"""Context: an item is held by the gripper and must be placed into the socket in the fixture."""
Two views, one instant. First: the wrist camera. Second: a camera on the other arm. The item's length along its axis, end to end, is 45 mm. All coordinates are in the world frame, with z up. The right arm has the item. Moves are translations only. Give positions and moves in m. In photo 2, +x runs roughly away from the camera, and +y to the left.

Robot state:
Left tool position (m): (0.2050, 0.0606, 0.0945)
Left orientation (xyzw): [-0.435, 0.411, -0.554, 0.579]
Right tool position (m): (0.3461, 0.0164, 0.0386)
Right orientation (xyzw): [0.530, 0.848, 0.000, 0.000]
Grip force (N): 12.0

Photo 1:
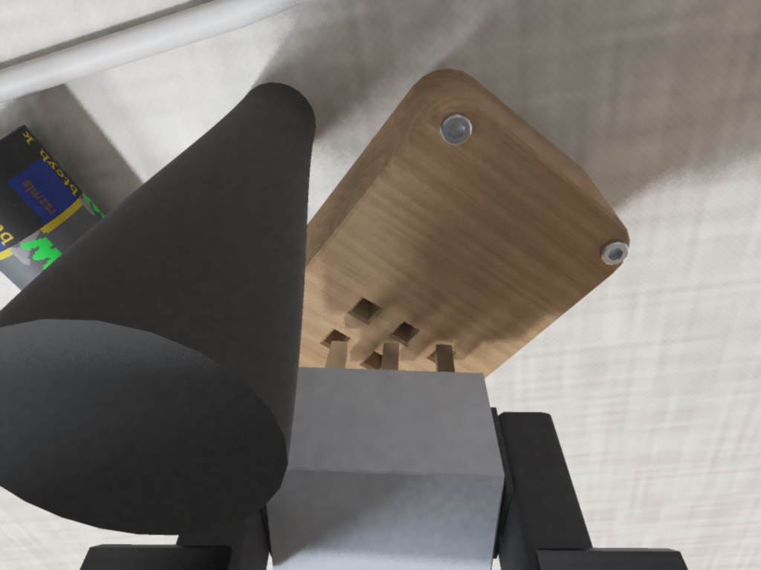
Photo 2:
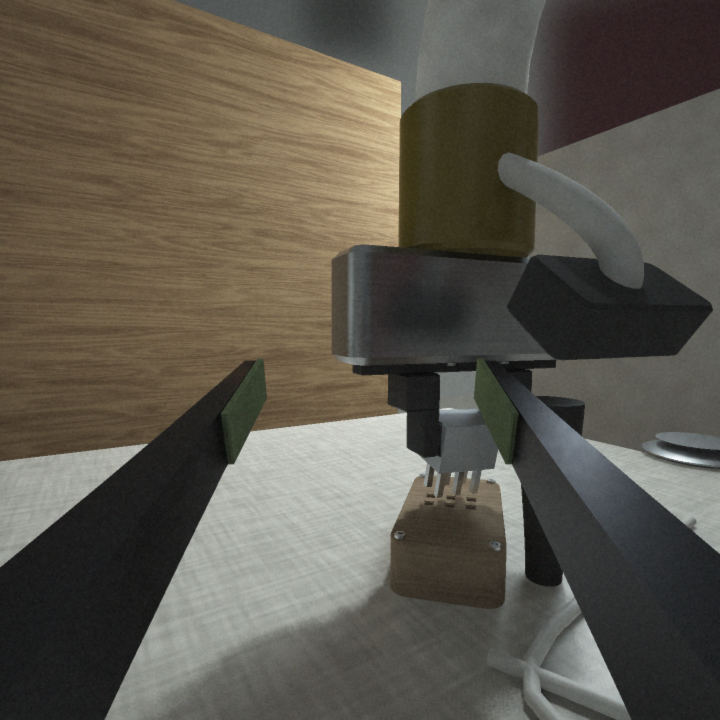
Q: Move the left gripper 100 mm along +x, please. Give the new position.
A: (0.3050, 0.0606, 0.0945)
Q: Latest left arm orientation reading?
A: [-0.435, 0.411, -0.554, 0.579]
